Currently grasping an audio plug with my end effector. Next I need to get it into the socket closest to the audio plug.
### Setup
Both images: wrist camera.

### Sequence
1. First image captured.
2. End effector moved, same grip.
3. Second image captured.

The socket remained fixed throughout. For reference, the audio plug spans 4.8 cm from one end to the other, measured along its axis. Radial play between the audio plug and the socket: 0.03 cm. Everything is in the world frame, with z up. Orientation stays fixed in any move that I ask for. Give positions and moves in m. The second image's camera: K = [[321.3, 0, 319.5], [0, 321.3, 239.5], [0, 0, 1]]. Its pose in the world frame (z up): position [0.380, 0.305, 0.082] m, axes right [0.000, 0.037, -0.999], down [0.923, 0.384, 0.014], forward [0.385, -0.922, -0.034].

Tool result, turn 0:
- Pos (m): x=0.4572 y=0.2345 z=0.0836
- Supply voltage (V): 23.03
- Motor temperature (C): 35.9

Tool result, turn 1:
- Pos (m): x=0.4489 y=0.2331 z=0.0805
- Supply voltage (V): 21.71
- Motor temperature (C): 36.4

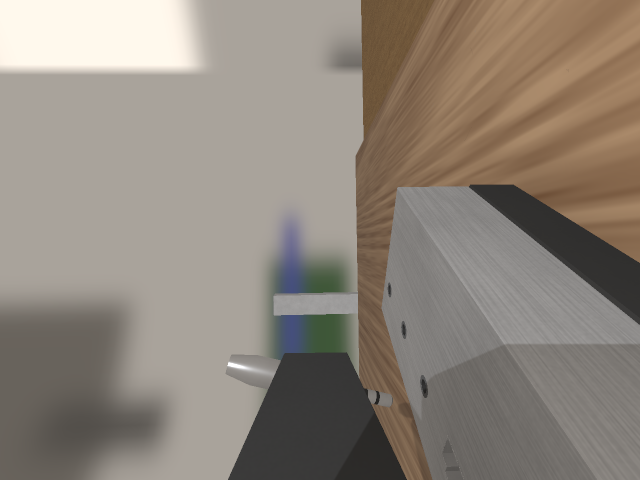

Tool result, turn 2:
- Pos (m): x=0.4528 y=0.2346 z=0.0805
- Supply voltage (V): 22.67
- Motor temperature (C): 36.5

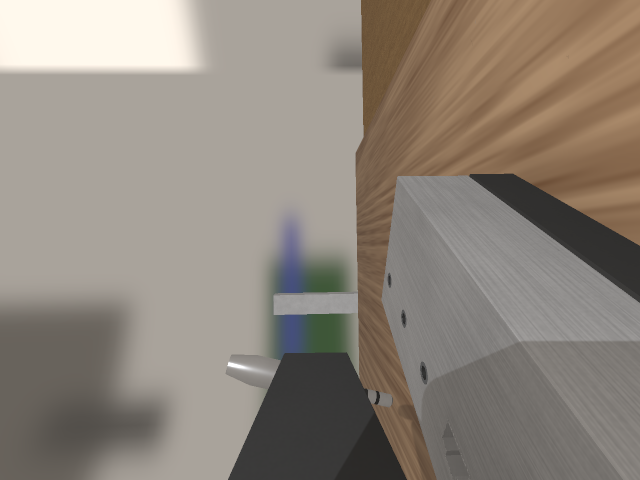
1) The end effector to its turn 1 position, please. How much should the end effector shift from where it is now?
x=-0.0039 y=-0.0015 z=0.0000
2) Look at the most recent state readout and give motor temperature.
36.5 C
